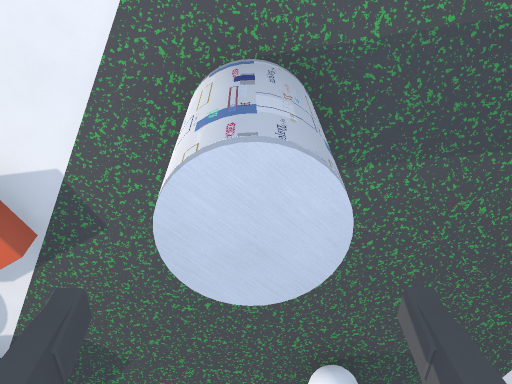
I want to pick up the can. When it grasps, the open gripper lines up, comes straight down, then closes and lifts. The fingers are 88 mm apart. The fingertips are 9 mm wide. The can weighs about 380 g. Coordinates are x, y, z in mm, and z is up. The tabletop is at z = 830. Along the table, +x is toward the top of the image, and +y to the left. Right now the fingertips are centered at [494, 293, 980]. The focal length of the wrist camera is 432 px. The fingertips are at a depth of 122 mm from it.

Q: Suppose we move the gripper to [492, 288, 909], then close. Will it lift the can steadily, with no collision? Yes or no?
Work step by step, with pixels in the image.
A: Open fingertips: [154, 185] and [360, 186]
Their height above the table: 79 mm
Way in: clear.
The fingers overlap it by 31 mm from their tips.
Width at the pads: 73 mm
Once gripped, the pads press on it head-on.
Weight: about 380 g
Center of mass: [251, 165], 3 mm horizontally from the middle of where it's gripped
The pads can hold that.
Answer: Yes

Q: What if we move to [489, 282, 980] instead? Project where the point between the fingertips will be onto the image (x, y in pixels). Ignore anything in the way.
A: [285, 316]

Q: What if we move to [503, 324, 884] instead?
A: [180, 139]

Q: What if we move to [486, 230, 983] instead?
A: [465, 327]

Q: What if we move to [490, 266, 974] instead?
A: [338, 295]
